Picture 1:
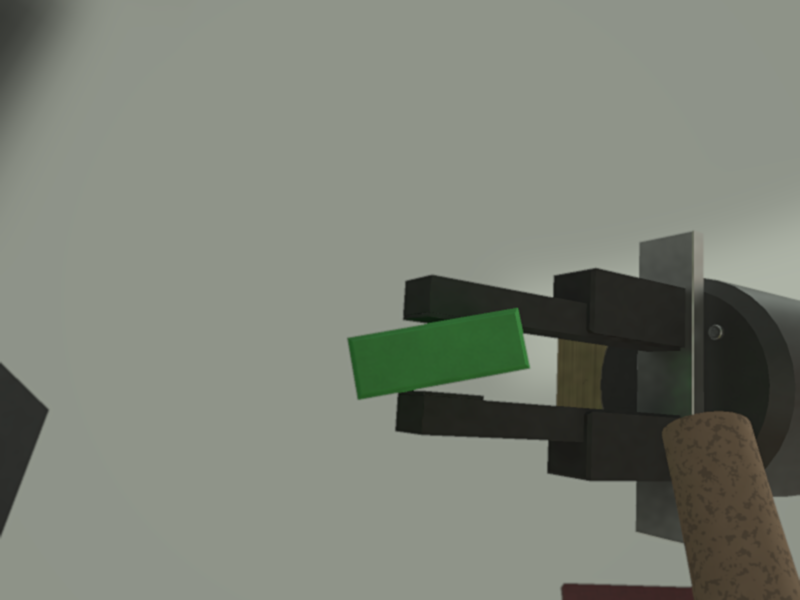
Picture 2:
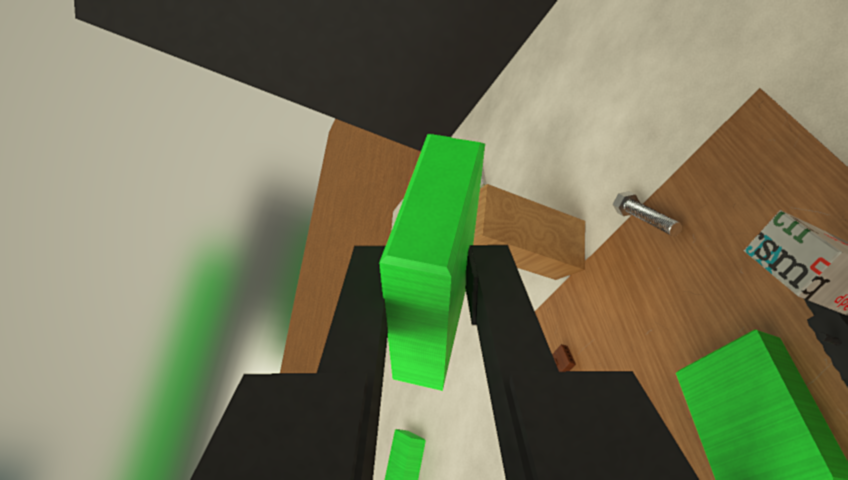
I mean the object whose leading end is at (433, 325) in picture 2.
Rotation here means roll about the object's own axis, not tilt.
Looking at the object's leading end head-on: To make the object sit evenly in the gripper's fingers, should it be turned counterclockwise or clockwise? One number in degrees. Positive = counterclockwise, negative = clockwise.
-14
